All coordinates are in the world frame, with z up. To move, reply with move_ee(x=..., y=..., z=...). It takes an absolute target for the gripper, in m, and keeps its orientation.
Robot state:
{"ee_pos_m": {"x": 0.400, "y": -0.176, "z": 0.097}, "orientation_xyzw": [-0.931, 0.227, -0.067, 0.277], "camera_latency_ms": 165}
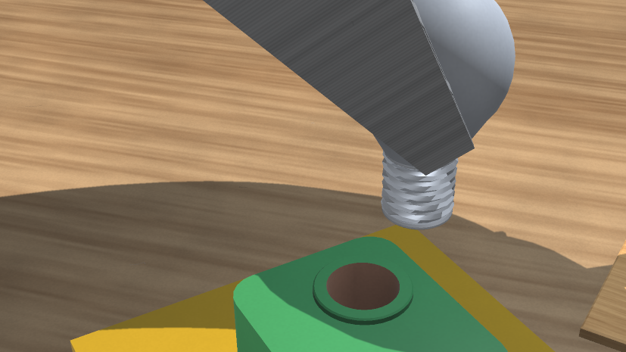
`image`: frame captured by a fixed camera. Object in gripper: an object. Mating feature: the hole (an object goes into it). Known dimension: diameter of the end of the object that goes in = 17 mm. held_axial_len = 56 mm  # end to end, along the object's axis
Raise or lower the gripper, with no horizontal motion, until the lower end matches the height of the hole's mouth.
move_ee(x=0.400, y=-0.176, z=0.070)
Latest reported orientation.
[-0.931, 0.227, -0.067, 0.277]
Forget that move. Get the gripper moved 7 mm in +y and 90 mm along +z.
move_ee(x=0.400, y=-0.169, z=0.187)
